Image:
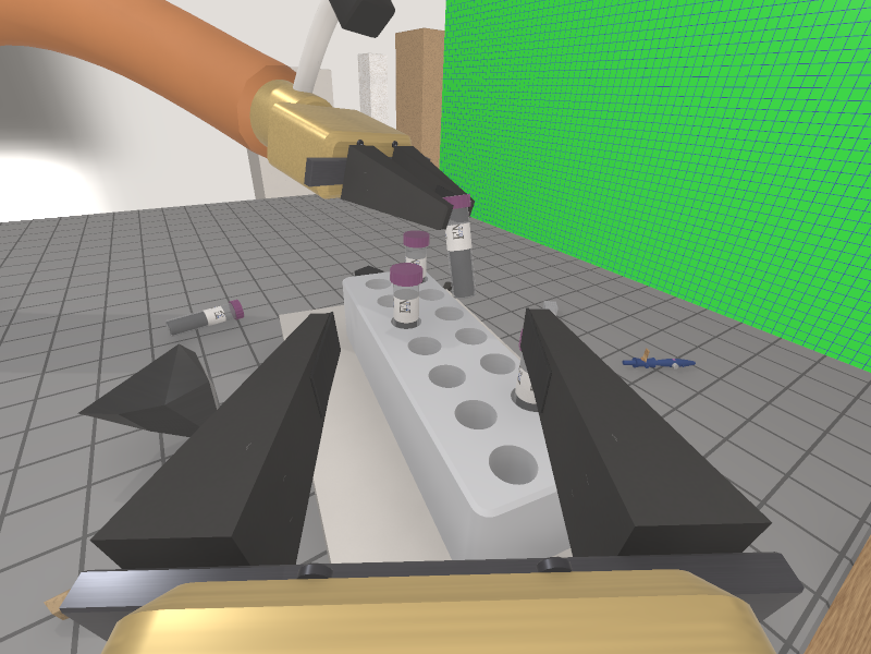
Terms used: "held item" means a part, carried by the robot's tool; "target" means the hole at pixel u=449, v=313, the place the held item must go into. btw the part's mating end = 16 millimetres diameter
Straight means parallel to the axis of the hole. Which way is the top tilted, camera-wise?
Away from the camera.
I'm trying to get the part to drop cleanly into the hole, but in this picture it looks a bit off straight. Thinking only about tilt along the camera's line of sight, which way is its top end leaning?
Away from the camera
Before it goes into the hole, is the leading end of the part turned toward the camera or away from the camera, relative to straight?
toward
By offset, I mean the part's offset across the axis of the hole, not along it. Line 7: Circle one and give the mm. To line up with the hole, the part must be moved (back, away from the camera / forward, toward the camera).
Forward, toward the camera, 6.6 mm
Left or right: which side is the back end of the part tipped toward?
Left
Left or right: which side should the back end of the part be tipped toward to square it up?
Right
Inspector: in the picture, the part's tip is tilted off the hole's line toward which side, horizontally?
Right
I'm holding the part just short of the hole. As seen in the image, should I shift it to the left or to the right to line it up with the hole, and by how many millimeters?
To the left, 9.4 mm
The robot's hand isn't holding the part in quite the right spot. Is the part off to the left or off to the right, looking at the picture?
It's off to the right.
